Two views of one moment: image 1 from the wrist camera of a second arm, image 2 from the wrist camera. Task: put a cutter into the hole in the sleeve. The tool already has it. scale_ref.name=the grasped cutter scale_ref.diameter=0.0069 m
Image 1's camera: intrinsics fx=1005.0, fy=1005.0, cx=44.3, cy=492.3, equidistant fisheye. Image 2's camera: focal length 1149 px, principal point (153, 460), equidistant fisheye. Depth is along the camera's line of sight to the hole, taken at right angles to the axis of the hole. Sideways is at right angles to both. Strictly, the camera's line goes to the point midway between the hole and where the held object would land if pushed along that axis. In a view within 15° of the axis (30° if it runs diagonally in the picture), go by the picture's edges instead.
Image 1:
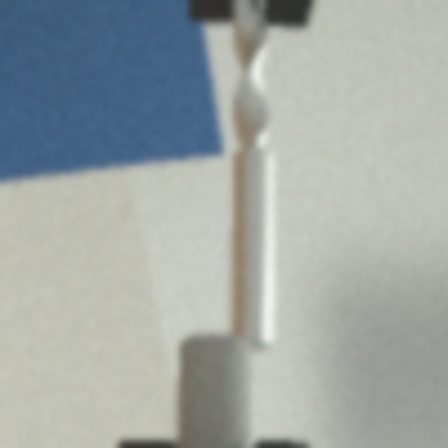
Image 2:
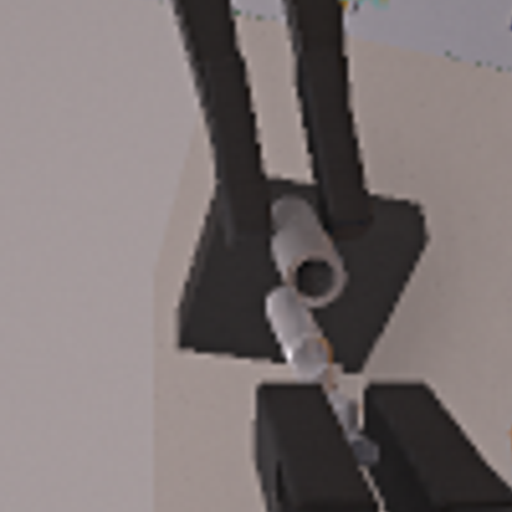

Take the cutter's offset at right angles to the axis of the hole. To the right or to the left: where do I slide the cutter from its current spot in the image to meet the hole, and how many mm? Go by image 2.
To the right, 7.2 mm

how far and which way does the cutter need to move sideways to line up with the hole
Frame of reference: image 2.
7.2 mm right

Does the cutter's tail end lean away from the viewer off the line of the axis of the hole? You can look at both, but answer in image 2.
No

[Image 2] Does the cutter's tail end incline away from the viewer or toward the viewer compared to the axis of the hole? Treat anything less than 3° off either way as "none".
Toward

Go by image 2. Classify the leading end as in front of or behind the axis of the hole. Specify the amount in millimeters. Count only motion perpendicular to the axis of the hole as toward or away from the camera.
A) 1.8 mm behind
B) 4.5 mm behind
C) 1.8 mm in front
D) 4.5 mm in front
A

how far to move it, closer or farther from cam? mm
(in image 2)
closer, 1.8 mm

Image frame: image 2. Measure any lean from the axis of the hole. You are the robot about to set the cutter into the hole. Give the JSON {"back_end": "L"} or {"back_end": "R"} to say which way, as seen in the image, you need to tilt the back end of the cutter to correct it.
{"back_end": "L"}

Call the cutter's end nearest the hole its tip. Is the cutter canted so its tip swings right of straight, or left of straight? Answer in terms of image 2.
Left
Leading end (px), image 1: (250, 347)
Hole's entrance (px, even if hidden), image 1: (215, 346)
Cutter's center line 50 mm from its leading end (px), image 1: (251, 78)
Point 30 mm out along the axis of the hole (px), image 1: (216, 183)
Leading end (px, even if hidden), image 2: (283, 304)
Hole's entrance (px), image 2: (315, 278)
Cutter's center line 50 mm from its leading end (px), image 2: (324, 385)
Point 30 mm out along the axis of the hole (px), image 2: (341, 339)
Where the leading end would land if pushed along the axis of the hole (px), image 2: (282, 300)
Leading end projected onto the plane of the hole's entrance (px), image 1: (250, 358)
